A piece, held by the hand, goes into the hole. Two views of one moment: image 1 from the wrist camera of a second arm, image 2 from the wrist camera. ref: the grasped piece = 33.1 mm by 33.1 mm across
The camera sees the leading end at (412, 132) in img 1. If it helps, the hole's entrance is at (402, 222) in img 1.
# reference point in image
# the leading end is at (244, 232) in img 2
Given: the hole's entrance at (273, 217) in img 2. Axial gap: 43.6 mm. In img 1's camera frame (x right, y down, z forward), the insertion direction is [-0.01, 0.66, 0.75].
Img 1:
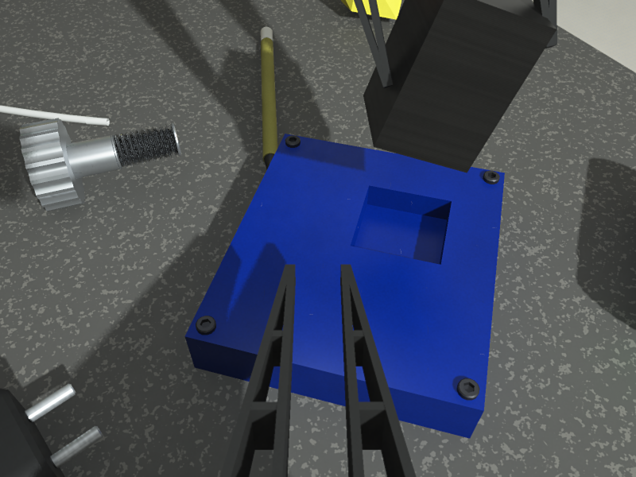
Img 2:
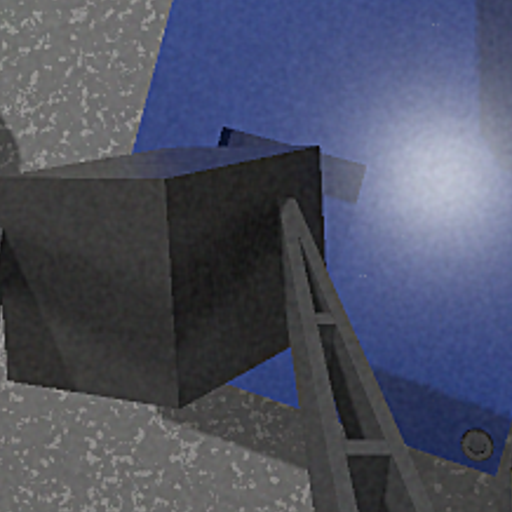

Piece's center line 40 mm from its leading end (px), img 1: (470, 21)
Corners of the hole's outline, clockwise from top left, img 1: (369, 185), (451, 201), (440, 264), (350, 245)
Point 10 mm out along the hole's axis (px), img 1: (405, 204)
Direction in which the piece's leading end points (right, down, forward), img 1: [-0.33, 0.71, 0.62]
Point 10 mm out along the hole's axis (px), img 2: (266, 219)
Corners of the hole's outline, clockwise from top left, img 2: (222, 126), (367, 165), (326, 311), (184, 266)
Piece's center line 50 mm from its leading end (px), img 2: (80, 286)
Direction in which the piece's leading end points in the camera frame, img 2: [0.57, -0.10, 0.81]
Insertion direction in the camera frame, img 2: [0.28, 0.02, 0.96]
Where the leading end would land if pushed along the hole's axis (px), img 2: (279, 222)
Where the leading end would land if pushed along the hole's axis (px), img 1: (398, 220)
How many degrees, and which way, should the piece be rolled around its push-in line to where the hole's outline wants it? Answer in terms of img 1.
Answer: 16° clockwise.
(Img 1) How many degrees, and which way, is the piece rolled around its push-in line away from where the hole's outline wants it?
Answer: 16° counterclockwise.
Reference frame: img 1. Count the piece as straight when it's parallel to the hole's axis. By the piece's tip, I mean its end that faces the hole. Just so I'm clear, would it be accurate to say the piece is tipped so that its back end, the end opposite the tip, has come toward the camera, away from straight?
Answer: No
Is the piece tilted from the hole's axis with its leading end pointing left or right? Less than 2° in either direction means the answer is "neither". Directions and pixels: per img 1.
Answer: Left
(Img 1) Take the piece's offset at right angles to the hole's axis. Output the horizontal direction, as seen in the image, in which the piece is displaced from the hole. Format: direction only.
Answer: left
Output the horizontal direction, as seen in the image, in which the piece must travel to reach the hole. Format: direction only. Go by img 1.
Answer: right
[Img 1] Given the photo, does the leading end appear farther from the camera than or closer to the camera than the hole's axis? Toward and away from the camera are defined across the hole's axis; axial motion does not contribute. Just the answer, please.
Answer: Farther
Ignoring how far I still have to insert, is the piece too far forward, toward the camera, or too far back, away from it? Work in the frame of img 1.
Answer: It's too far back.
